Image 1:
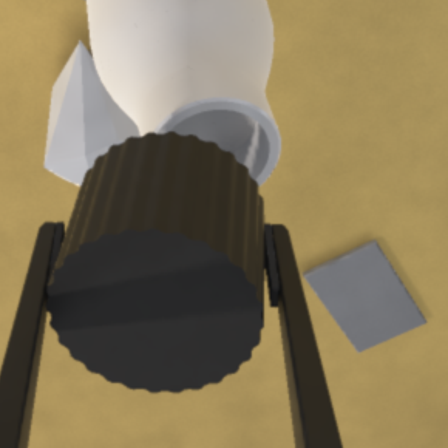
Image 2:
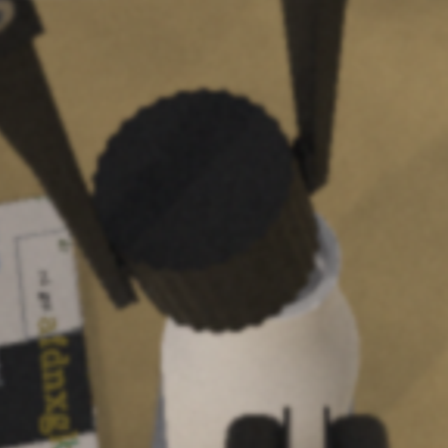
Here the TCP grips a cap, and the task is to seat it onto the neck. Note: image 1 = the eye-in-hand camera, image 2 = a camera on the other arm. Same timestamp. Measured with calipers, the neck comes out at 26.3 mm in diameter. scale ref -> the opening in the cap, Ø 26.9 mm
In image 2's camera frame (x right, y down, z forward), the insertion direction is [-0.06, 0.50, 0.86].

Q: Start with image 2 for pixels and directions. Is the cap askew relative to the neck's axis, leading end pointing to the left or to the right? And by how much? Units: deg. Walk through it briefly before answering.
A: Leading end at (227, 246)
20 mm back along its center line: (199, 193)
If it were straight, that would be at (229, 186)
The difference has a component of 29.1 px to the left
At about 6.28 px/mm, that's 29.1 / 6.28 = 4.6 mm
Its tail end leans asin(4.6 / 20) = 13° that way, so its leading end points to the right
Final answer: 13° right
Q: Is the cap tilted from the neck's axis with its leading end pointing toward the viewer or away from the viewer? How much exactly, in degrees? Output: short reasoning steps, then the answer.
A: Leading end at (227, 246)
20 mm back along its center line: (199, 193)
If it were straight, that would be at (229, 186)
The difference has a component of 6.7 px toward the viewer
At about 5.37 px/mm, that's 6.7 / 5.37 = 1.2 mm
Its tail end leans asin(1.2 / 20) = 3° that way, so its leading end points away from the viewer
Final answer: 3° away
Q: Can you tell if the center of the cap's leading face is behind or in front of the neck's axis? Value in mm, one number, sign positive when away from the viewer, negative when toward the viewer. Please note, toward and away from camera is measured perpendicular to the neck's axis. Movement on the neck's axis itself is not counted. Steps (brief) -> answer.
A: Image 2: leading end at (227, 246), neck at (270, 255)
Image 1: leading end at (170, 210), neck at (213, 155)
Let g be the gap along the axis, d the offset away from image 2's camera, and s the offset to the right in image 2
s ≈ -7.8 mm
In image 2 it looks 0.8 mm out along the axis: 0.47 g + 0.88 d + 0.03 s = 0.8
In image 1 it looks 7.3 mm out along the axis: 0.64 g - 0.5 d + 0.58 s = 7.3
Solving: g = 13.7 mm, d = -6.1 mm
Final answer: -6.1
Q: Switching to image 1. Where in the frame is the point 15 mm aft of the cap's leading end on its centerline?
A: (161, 268)
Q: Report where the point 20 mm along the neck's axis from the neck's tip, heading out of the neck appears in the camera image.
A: (233, 229)
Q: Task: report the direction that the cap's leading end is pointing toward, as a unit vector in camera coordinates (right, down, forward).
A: [0.11, -0.47, 0.88]
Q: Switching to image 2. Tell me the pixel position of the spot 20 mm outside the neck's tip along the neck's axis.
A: (275, 200)
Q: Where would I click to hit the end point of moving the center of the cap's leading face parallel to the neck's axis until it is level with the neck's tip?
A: (225, 282)
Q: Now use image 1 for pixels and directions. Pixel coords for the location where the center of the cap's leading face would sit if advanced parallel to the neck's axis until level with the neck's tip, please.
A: (161, 161)
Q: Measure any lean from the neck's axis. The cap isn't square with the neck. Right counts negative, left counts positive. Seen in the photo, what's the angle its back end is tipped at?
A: 12°
